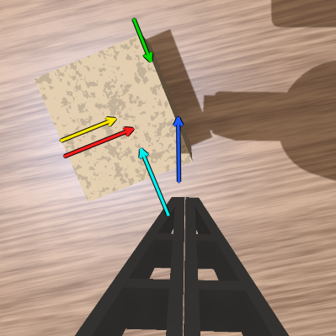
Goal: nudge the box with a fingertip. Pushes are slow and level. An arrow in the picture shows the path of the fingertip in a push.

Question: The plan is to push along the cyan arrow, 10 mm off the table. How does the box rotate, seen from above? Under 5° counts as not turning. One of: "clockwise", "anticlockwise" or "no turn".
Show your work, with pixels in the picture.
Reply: The push goes from (168, 214) to (141, 149).
In the picture, it goes mostly up.
The center of mass is at (122, 116). Projected to the push's height, it's at (126, 114).
The push's line passes through the center of mass.
Pushing up, through the center of mass, slides it with almost no turn.
Answer: no turn
